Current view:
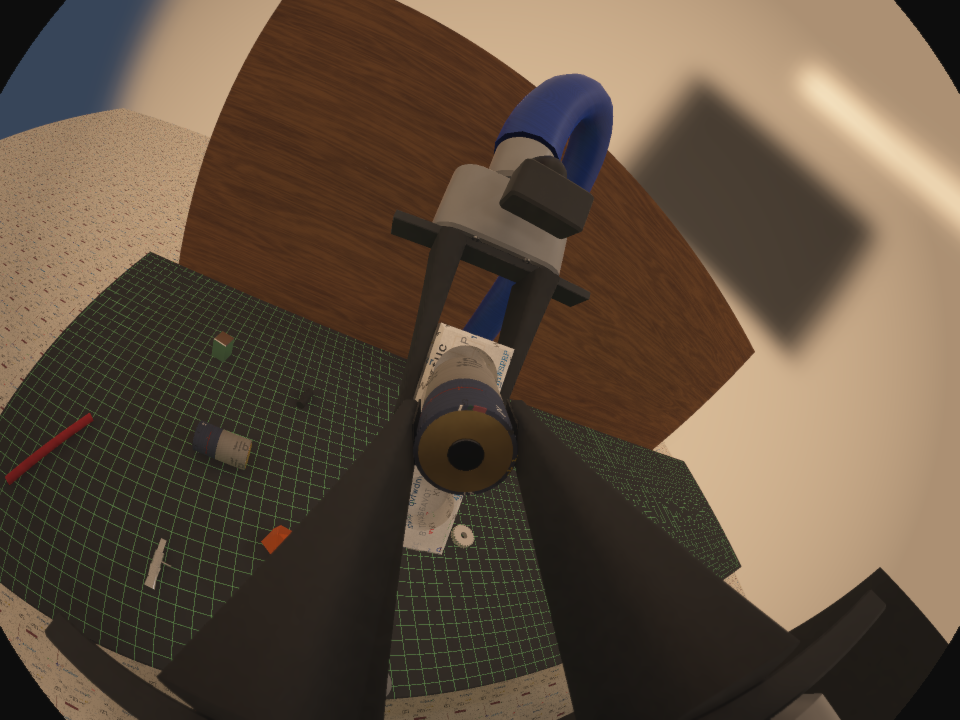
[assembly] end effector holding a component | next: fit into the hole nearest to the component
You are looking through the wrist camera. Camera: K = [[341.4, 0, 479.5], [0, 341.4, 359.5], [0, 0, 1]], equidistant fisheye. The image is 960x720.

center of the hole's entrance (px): (465, 378)
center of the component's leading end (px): (462, 390)
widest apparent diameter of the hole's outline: 67 px
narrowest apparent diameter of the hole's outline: 64 px
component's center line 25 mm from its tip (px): (463, 410)
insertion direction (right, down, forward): [-0.26, -0.07, 0.96]
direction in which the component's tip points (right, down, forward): [-0.07, -0.24, 0.97]

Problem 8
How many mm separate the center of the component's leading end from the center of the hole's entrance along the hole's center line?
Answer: Hard to tell from nearly end-on: probably 4 to 23 mm. A look from the side would help.
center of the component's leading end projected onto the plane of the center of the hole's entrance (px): (455, 385)

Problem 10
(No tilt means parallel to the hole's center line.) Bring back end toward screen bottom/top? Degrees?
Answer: Toward screen top, 10.1°

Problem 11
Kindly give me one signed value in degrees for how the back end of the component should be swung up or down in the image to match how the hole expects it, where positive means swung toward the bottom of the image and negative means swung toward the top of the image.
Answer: -10.1°

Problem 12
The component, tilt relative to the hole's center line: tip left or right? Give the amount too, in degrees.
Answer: 10.9° right

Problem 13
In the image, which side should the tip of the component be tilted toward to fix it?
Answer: Left

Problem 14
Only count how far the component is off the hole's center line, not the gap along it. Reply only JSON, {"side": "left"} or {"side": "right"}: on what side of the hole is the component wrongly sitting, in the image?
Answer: {"side": "left"}

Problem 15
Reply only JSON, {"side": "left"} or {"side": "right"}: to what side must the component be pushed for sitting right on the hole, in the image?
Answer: {"side": "right"}

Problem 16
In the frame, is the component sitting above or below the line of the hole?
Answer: Below

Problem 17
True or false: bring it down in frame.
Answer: False
